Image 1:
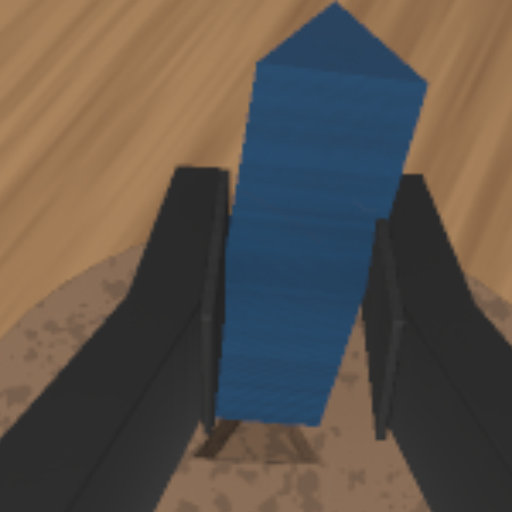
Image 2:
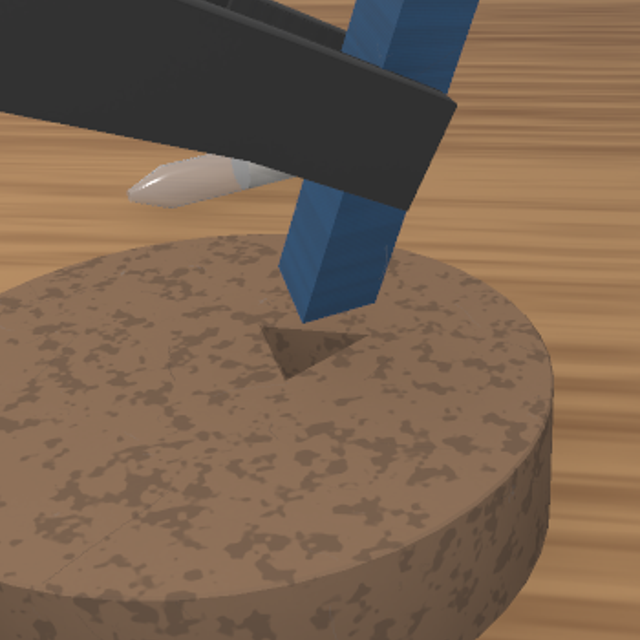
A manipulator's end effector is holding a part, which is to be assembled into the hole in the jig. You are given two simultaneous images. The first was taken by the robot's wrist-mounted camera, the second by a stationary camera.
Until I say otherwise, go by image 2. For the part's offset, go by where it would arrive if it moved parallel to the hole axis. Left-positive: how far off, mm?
-3 mm
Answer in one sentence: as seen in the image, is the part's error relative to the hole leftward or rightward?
Its error is rightward.
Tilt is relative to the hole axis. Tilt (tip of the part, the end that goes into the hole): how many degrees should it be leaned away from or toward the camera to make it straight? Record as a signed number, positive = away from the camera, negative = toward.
-4°
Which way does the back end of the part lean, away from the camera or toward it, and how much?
Toward the camera, 4 degrees.
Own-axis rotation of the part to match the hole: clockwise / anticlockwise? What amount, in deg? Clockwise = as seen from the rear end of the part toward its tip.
Clockwise, 1°
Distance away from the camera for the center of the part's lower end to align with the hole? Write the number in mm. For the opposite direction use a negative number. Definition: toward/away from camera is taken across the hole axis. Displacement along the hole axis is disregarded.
-1
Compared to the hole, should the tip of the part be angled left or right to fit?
Right.
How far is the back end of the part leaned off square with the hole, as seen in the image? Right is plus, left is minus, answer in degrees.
19°
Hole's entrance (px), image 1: [258, 426]
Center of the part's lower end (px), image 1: [259, 394]
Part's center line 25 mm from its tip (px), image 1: [284, 291]
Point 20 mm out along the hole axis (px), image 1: [258, 389]
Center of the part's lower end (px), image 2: [318, 297]
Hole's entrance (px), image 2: [306, 343]
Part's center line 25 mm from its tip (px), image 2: [359, 168]
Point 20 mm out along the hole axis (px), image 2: [298, 240]
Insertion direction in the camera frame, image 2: [0.05, 0.89, 0.46]
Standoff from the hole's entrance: 9 mm
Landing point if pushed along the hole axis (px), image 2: [322, 341]
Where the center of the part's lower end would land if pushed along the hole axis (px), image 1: [259, 410]
